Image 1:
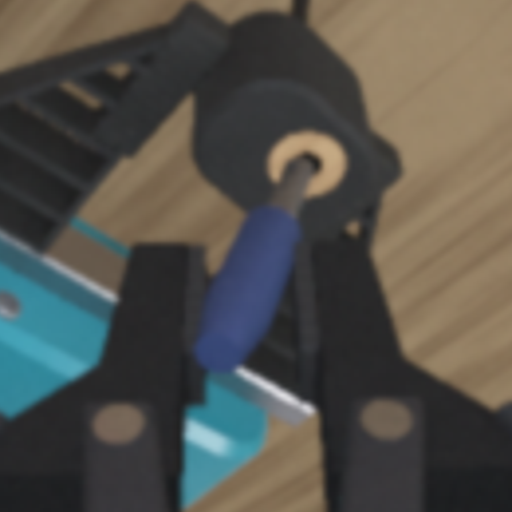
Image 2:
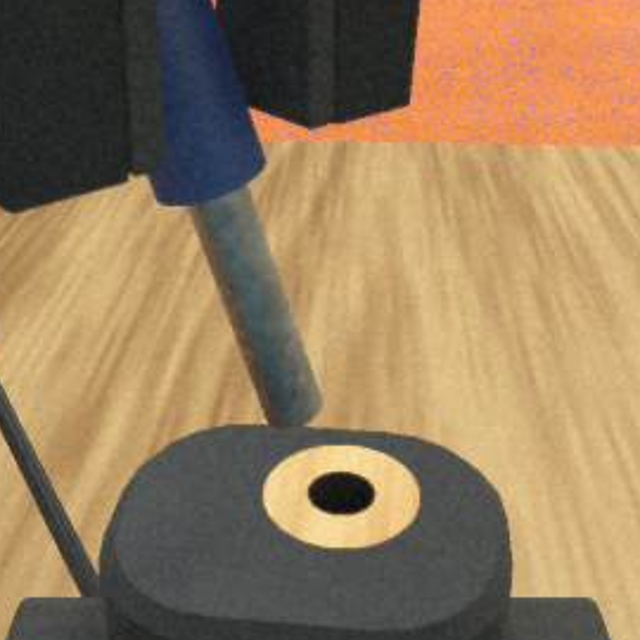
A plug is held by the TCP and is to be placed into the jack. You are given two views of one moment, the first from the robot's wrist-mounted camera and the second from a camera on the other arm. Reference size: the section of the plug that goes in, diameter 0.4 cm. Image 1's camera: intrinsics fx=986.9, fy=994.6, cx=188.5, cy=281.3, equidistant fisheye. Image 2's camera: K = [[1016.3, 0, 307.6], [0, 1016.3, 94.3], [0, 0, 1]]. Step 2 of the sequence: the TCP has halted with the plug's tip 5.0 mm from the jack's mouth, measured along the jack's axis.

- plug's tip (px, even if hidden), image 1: (299, 168)
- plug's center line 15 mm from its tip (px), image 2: (226, 220)
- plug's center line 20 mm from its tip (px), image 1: (267, 242)
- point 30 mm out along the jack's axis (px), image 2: (345, 60)
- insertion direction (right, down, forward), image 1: [0.03, -0.67, 0.75]
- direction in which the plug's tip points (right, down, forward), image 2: [0.29, 0.91, 0.29]
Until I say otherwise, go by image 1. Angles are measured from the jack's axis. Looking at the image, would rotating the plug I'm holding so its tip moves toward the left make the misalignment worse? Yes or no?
No
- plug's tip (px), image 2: (296, 416)
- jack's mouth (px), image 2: (341, 493)
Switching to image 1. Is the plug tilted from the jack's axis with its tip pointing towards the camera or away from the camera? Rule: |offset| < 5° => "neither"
away
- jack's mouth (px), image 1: (307, 165)
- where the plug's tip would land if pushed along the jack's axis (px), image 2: (297, 480)
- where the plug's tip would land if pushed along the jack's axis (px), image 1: (297, 147)
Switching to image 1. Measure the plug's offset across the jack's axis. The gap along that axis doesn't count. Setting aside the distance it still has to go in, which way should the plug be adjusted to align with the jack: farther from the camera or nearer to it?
Farther
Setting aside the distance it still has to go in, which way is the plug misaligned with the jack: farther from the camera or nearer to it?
Nearer
